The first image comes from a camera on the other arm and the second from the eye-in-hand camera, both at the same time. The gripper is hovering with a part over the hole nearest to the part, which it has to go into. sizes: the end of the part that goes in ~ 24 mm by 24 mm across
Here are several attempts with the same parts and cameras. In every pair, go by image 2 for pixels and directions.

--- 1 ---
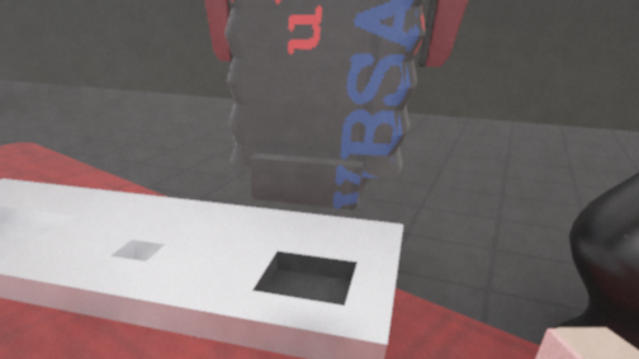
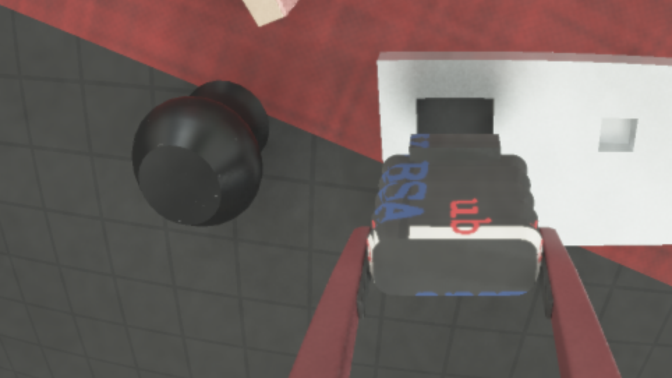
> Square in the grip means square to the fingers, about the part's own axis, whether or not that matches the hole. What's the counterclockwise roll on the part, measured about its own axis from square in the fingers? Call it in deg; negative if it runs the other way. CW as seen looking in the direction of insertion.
0

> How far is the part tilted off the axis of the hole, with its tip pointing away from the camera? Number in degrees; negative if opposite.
0

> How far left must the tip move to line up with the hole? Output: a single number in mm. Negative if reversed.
0

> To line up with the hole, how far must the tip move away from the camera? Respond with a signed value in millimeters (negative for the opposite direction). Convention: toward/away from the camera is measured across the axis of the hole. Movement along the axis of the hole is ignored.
0

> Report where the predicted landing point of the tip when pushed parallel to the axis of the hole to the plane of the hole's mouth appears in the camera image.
(454, 133)

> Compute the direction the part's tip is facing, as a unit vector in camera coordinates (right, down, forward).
[0.00, -0.53, 0.85]

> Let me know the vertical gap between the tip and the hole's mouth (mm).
24 mm

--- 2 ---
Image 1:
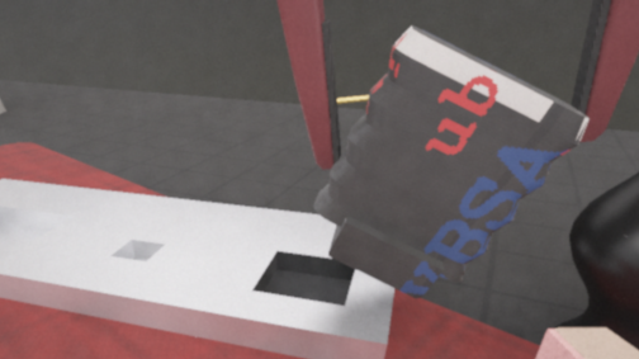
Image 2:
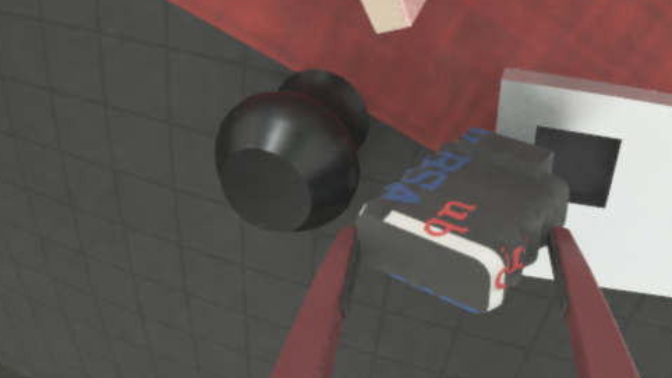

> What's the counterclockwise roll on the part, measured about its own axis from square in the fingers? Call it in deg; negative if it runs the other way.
-1

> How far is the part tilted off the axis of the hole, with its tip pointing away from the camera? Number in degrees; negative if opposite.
2

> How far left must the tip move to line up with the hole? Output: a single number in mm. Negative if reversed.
-17

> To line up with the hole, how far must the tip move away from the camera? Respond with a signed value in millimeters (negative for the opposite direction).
2

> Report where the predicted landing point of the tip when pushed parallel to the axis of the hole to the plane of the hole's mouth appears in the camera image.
(514, 157)

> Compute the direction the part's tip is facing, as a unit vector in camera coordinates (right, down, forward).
[0.53, -0.48, 0.70]

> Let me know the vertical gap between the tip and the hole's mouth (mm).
9 mm

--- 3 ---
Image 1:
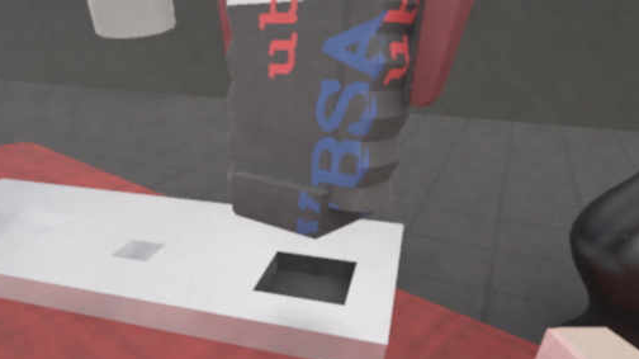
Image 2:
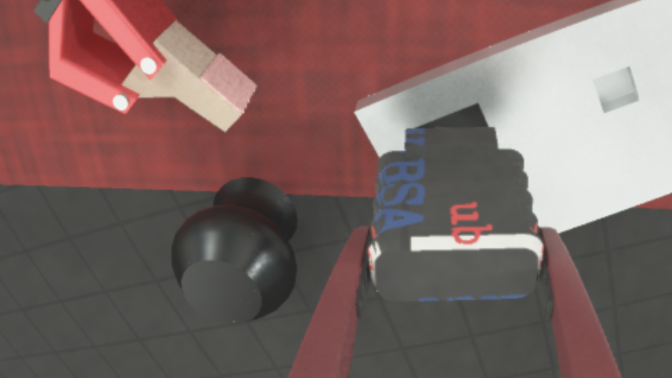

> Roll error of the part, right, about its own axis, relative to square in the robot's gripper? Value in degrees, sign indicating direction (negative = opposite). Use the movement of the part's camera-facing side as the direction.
0

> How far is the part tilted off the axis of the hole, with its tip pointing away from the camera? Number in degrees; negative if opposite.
-5

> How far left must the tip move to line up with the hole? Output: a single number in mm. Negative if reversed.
-2

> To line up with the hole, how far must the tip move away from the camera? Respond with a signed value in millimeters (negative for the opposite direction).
7

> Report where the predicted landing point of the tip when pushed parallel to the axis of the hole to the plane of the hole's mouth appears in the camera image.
(450, 130)

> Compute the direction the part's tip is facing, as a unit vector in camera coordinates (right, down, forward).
[-0.04, -0.62, 0.78]

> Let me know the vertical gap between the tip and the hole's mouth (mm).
20 mm
